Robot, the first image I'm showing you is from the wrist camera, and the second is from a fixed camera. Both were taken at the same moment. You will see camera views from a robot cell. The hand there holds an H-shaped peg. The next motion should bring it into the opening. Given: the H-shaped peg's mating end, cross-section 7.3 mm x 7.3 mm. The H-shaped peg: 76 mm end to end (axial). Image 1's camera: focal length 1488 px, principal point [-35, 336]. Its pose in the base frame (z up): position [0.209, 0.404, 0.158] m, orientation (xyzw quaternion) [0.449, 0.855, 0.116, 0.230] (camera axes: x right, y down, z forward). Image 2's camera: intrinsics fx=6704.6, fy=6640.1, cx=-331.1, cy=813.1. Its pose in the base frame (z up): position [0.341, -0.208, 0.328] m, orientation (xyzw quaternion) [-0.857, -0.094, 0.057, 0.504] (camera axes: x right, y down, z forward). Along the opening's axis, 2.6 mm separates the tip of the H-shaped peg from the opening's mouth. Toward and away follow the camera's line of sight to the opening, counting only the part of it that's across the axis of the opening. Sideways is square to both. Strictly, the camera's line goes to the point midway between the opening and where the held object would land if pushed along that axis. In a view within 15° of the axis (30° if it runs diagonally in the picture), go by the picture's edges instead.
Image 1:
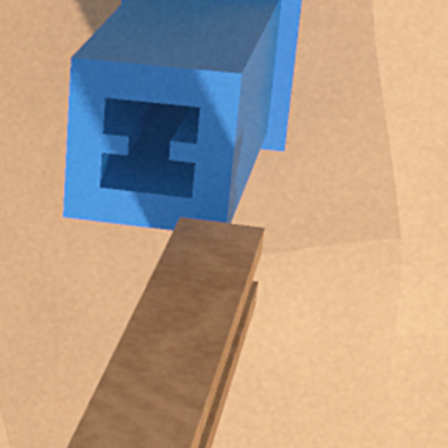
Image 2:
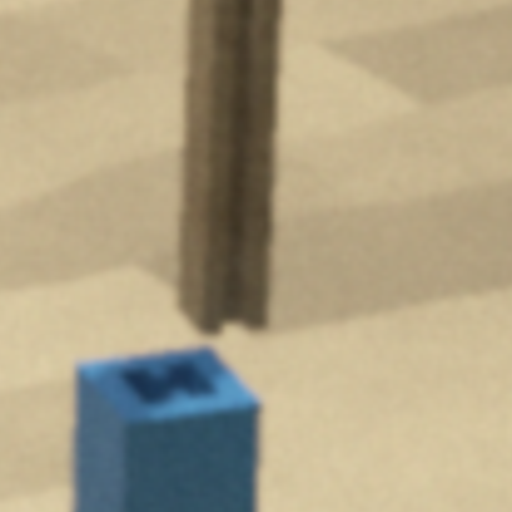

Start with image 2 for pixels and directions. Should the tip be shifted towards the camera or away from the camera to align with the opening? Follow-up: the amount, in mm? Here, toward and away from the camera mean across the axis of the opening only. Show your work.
Image 2: tip at [222, 321], opening at [168, 382]
Image 1: tip at [218, 260], opening at [148, 148]
Let g be the gap along the axis, d the offset away from image 2's camera, and s the offset to the right in image 2
s ≈ 5.3 mm
In image 2 it looks 6.6 mm out along the axis: 0.9 g + 0.43 d = 6.6
In image 1 it looks 10.3 mm across the axis (right is positive): 1.0 d + 0.08 s = 10.3
Solving: g = 2.6 mm, d = 9.9 mm
Answer: 9.9 mm towards
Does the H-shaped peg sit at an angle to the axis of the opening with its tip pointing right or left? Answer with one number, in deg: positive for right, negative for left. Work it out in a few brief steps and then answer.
Tip at [222, 321]
30 mm back along its center line: [233, 53]
If it were straight, that would be at [233, 53]
The difference has a component of 0.0 px left
At about 9.95 px/mm, that's 0.0 / 9.95 = 0.0 mm
Its tail end leans asin(0.0 / 30) = 0° that way
Answer: 0
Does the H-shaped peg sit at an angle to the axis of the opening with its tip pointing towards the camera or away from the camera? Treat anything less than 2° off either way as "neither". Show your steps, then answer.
If it were straight, the H-shaped peg would be seen about 65° from end-on
It's seen about 65° from end-on
Its tail end leans 65 - 65 = 0°
Answer: neither
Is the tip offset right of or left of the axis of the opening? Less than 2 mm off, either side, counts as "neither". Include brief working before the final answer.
Tip at [222, 321], opening at [168, 382]
Gap along the axis ≈ 2.6 mm
Pushed straight in, it lands at [221, 343]
Its miss has a component of 51.5 px right
Scale that way ≈ 9.78 px/mm
Offset = 51.5 / 9.78 = 5.3 mm
Answer: Right
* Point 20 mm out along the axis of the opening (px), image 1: [100, 225]
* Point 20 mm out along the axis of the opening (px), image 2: [174, 204]
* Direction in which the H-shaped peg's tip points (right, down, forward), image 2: [0.00, 0.87, 0.49]
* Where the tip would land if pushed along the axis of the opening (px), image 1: [222, 249]
